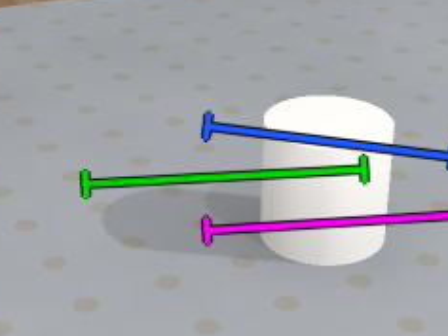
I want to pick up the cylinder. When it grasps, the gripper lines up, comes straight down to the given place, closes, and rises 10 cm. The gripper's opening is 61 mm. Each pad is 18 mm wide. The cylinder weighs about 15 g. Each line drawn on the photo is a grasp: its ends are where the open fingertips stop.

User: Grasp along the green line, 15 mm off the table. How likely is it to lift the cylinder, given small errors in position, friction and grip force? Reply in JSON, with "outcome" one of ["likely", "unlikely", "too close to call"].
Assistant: {"outcome": "unlikely"}
